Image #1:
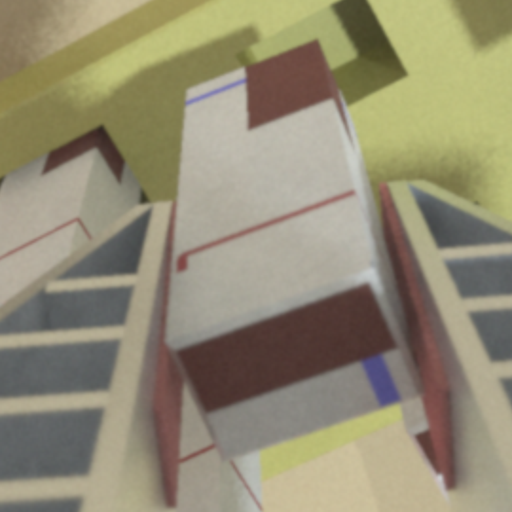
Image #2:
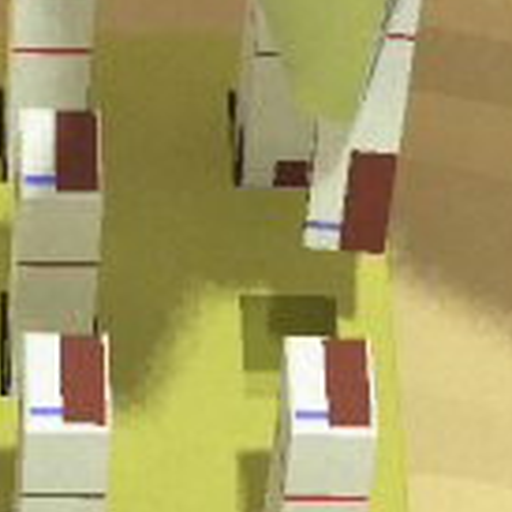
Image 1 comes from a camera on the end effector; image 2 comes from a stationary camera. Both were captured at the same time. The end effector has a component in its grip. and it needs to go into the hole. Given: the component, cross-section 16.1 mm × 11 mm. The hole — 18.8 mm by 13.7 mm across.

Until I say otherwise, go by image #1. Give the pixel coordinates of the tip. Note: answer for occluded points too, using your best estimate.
(269, 104)
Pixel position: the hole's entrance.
(321, 65)
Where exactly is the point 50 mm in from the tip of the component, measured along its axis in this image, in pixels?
(290, 316)
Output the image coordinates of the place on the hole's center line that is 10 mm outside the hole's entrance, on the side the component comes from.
(327, 89)
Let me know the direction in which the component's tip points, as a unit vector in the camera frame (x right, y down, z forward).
[0.07, -0.29, 0.95]
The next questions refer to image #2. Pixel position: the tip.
(346, 209)
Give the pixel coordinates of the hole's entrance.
(290, 346)
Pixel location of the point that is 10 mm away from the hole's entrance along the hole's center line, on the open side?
(296, 301)
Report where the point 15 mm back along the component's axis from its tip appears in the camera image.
(355, 137)
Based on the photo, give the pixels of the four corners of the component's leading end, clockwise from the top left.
(313, 166), (383, 172), (379, 253), (307, 246)
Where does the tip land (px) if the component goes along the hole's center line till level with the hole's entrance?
(331, 317)
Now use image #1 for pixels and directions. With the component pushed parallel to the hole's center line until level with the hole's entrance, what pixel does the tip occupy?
(263, 45)
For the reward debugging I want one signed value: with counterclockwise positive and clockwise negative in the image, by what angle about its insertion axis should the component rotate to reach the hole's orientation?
6°
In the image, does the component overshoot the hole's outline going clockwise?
Yes.
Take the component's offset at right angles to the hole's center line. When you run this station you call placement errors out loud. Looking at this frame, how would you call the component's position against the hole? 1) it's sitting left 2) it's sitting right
1
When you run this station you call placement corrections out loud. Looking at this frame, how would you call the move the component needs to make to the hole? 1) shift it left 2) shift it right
2
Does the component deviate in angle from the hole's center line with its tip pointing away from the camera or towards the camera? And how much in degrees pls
0°
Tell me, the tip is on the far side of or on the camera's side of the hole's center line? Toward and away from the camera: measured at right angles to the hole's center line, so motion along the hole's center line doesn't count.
camera's side
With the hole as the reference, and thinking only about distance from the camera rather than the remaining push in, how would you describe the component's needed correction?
Further from the camera
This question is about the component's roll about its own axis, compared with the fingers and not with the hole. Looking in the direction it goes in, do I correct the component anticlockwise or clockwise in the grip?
clockwise
